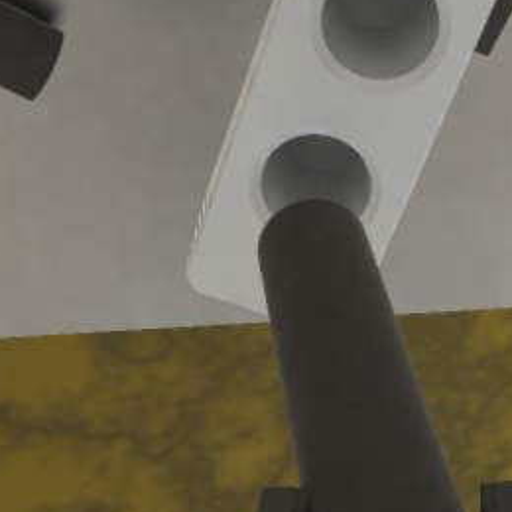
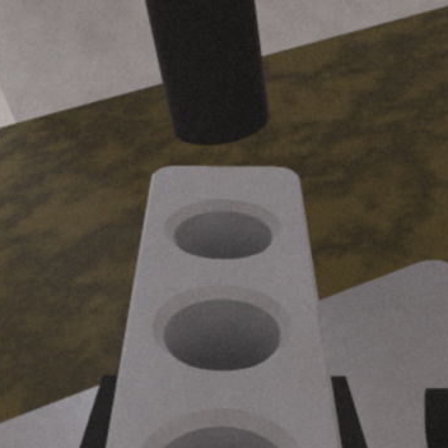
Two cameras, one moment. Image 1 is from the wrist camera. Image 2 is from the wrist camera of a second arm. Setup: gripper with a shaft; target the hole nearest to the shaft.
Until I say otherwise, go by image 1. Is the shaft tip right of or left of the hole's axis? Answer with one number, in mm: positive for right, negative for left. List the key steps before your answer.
Tip at [313, 249], hole at [315, 190]
Gap along the axis ≈ 24.5 mm
Pushed straight in, it lands at [318, 190]
Its miss has a component of 3.0 px right
Scale that way ≈ 5.2 px/mm
Offset = 3.0 / 5.2 = 0.6 mm
So: 0.6
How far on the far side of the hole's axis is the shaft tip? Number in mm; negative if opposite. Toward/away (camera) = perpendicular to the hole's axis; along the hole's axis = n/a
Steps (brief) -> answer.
Image 1: tip at [313, 249], hole at [315, 190]
Image 2: tip at [220, 121], hole at [223, 227]
Let g be the gap along the axis, d the offset away from image 1's camera, and s the offset to the right in image 1
s ≈ 0.6 mm
In image 1 it looks 10.4 mm out along the axis: 0.42 g + 0.91 d = 10.4
In image 2 it looks 21.1 mm out along the axis: 0.86 g + 0.49 d - 0.13 s = 21.1
Solving: g = 24.6 mm, d = 0.1 mm
So: 0.1
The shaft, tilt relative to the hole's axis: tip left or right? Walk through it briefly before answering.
Tip at [313, 249]
50 mm back along its center line: [356, 410]
If it were straight, that would be at [297, 412]
The difference has a component of 58.4 px right
At about 7.05 px/mm, that's 58.4 / 7.05 = 8.3 mm
Its rear end leans asin(8.3 / 50) = 10° that way, so its tip points left
So: Left
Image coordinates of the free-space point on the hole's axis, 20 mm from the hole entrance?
[310, 237]
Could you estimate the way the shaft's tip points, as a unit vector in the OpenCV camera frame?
[-0.21, -0.52, 0.83]
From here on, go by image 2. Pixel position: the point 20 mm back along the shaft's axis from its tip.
[203, 21]
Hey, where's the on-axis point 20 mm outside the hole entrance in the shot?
[223, 141]
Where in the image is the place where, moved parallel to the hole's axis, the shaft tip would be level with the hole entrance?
[220, 227]
